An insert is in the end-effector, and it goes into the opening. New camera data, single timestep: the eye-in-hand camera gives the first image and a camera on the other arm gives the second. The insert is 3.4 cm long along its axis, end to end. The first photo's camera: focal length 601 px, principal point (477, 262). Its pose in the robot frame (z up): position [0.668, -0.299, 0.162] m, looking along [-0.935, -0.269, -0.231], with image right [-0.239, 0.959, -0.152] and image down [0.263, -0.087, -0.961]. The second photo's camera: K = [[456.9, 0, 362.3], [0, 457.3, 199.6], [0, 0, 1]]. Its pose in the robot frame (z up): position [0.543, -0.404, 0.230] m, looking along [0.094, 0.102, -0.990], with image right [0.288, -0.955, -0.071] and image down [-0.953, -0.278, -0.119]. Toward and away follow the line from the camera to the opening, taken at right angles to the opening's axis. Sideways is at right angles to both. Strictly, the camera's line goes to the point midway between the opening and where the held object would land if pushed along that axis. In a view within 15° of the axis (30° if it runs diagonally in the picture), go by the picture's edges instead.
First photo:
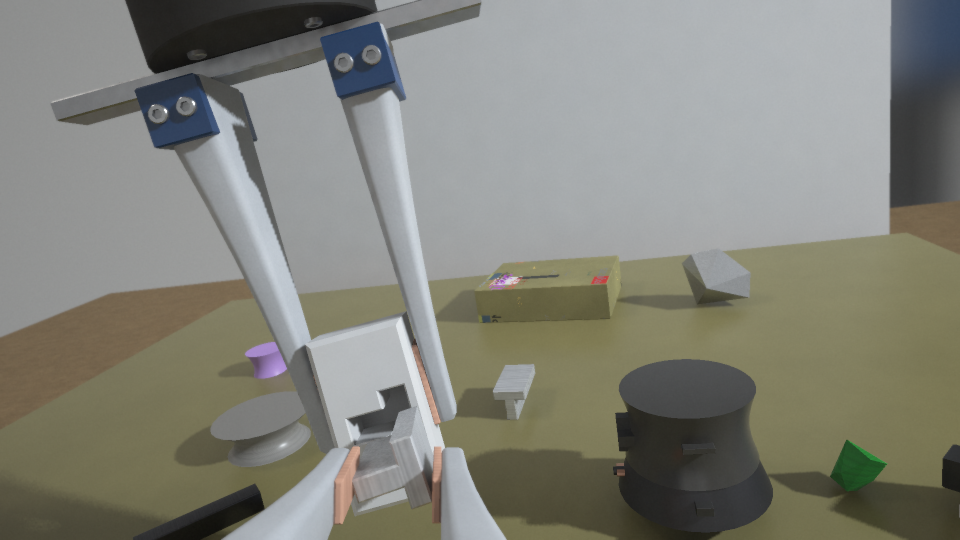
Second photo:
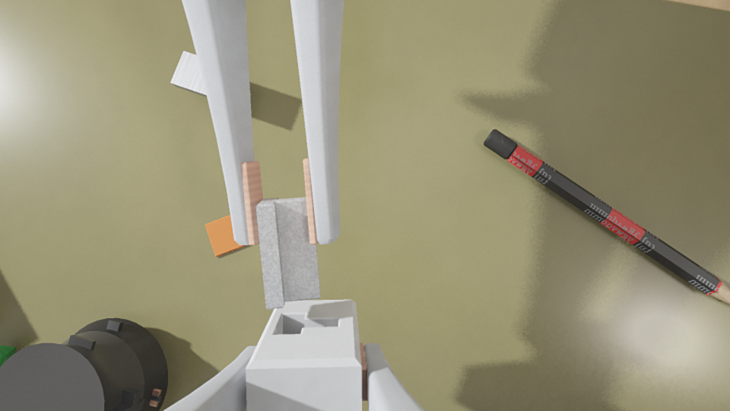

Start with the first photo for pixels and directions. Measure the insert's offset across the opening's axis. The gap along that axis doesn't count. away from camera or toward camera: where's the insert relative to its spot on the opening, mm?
away from camera, 0.9 mm
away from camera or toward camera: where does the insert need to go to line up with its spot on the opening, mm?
toward camera, 0.9 mm
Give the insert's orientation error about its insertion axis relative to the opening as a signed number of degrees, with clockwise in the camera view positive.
-3°
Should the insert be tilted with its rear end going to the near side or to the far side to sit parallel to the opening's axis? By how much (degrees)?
4° to the far side
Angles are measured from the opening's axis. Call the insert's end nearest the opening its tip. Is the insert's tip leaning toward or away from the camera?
It's leaning away from the camera.
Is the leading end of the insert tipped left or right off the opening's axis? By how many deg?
1° left
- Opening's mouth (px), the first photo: (381, 424)
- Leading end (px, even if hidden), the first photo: (398, 442)
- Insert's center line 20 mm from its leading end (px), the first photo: (393, 462)
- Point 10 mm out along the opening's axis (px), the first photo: (376, 434)
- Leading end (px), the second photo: (295, 298)
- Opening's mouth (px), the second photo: (308, 322)
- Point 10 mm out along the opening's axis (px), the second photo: (308, 293)
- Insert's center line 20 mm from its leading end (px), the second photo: (289, 241)
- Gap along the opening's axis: 6.7 mm
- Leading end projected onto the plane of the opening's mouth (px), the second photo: (295, 317)
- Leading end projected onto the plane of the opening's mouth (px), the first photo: (401, 435)
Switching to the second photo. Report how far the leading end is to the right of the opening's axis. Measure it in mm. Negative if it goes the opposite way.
-4.5
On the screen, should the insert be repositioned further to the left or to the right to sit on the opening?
It should be repositioned further to the right.
